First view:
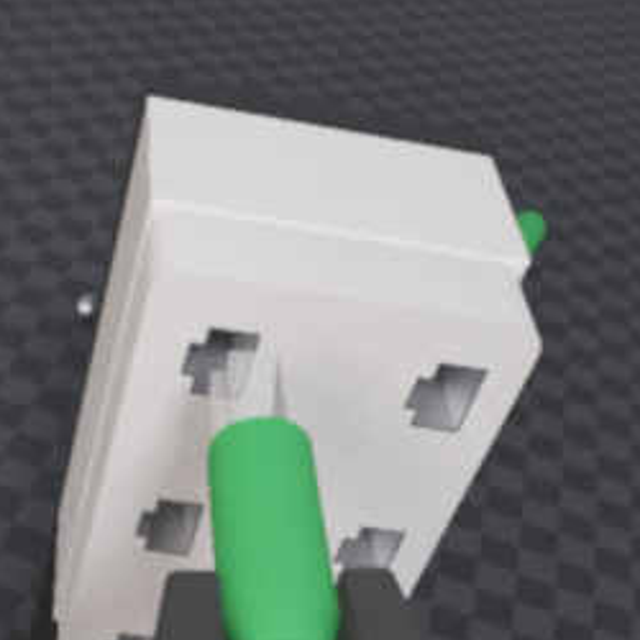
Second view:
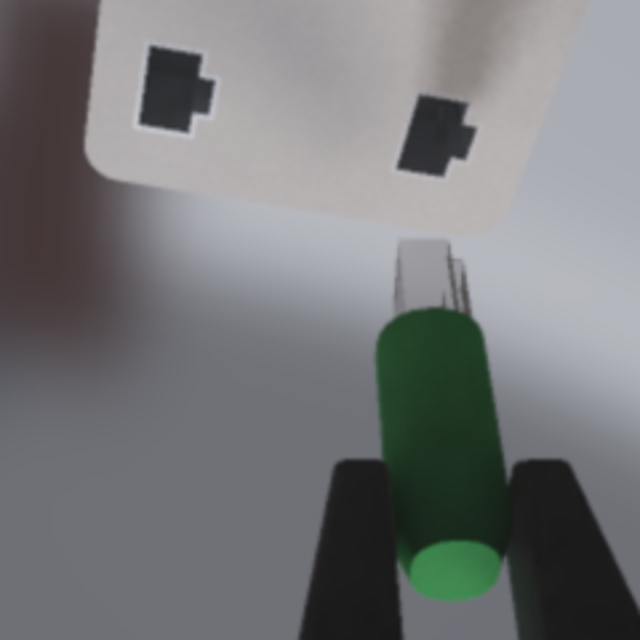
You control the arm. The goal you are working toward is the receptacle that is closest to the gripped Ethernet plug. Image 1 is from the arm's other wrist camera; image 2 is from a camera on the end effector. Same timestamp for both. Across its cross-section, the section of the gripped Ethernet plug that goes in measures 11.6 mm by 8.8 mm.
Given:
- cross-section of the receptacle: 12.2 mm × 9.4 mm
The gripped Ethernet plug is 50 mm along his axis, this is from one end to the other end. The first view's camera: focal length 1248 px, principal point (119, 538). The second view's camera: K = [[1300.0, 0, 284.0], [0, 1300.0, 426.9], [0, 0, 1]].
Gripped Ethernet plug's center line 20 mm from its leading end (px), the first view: (262, 482)
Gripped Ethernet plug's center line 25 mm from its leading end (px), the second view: (435, 404)
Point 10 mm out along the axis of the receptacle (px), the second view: (438, 177)
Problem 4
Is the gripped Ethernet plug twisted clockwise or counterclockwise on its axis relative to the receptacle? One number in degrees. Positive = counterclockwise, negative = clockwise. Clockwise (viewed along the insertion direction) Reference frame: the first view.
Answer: 12
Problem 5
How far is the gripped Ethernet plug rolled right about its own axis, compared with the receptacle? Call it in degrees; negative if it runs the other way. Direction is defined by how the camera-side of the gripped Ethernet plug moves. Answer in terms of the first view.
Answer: -12
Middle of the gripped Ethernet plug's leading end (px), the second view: (420, 272)
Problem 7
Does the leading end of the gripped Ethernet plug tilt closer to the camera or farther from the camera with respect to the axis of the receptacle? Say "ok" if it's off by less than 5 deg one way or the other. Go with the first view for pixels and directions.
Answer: ok
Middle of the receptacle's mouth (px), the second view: (431, 136)
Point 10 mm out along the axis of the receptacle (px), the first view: (228, 406)
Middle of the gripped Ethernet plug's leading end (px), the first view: (250, 383)
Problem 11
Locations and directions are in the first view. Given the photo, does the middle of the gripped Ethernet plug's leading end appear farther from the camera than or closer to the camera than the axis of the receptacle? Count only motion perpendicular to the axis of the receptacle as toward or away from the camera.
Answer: Closer
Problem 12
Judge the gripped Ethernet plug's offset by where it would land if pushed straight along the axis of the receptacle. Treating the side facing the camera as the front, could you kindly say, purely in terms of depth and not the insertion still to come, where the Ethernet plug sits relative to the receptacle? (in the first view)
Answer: In front of it
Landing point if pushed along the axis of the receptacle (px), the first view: (242, 309)
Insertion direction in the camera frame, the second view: [-0.01, -0.70, 0.71]
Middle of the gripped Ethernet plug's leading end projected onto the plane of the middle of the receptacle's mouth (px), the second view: (410, 199)
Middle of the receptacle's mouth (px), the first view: (224, 364)
